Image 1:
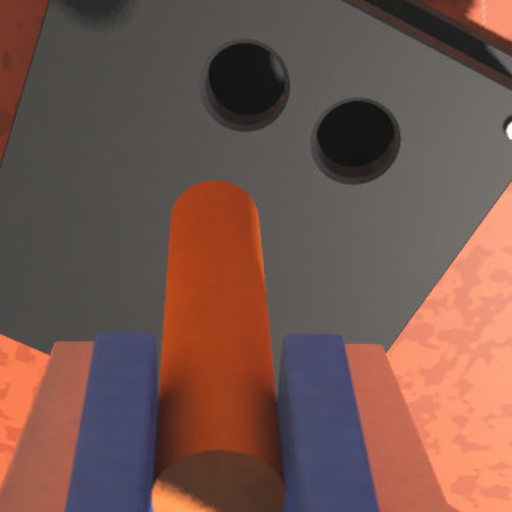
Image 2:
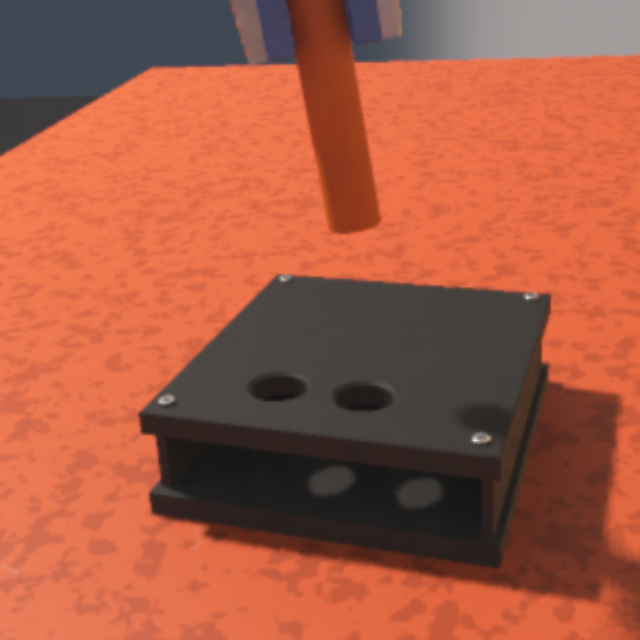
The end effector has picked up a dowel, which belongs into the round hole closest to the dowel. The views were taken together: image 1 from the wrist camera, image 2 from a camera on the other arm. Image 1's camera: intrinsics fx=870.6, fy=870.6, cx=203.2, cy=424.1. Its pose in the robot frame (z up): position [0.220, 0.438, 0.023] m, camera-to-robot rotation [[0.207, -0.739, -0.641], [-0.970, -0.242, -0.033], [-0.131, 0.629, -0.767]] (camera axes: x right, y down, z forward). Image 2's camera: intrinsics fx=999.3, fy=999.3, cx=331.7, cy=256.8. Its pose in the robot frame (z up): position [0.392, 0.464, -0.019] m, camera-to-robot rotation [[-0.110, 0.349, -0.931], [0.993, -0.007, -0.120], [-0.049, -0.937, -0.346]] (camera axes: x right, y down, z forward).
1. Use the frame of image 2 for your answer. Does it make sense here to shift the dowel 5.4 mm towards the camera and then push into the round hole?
Not yet. Tilt the dowel's rear end 7 degrees right, pivoting on its tip. Then make that move, and push it straight in.
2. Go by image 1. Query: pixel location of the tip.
(214, 221)
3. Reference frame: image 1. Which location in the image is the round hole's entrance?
(244, 86)
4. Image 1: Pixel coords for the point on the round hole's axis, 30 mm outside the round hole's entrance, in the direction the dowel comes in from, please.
(226, 148)
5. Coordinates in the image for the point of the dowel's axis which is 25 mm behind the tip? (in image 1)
(216, 311)
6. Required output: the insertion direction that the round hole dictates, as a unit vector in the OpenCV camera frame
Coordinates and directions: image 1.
[0.13, -0.63, 0.77]
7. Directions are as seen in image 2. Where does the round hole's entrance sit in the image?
(364, 395)
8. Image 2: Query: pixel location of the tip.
(354, 224)
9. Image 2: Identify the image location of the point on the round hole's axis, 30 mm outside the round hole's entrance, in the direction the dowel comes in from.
(359, 287)
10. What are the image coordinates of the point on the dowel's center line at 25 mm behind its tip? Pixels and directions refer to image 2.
(337, 126)
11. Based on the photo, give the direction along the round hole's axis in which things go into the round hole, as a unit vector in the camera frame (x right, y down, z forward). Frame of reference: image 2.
[0.05, 0.94, 0.35]
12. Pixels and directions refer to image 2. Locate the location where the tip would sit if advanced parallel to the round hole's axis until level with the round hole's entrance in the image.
(361, 385)
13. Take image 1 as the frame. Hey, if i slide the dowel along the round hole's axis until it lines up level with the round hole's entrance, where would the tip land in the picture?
(243, 116)
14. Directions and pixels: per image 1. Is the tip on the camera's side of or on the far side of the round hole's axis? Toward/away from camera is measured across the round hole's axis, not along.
far side
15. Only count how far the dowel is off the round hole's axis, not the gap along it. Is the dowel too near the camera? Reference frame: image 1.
No
